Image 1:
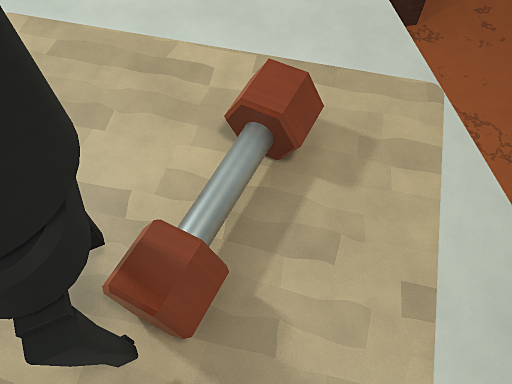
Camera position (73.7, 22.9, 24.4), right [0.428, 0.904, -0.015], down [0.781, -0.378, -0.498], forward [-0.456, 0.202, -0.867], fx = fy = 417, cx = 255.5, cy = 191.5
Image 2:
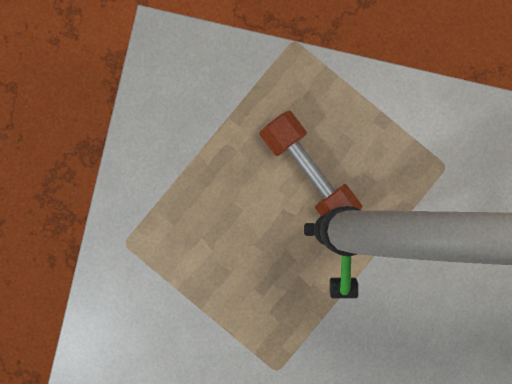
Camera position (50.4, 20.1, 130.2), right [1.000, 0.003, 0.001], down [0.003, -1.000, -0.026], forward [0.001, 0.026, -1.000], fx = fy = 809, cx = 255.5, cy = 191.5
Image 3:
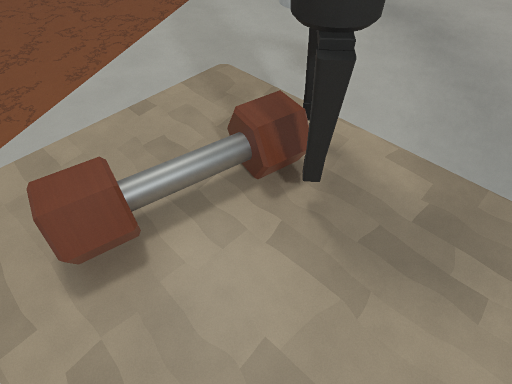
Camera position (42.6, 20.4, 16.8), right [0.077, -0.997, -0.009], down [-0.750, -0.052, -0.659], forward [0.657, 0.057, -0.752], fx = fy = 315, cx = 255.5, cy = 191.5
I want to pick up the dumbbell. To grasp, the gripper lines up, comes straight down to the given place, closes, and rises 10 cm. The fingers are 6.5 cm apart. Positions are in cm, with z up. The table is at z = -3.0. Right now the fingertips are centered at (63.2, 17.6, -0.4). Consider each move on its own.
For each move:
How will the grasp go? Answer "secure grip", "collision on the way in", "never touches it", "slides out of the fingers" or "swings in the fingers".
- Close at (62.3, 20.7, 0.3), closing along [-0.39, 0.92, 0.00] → collision on the way in
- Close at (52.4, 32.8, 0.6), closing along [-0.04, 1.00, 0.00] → slides out of the fingers
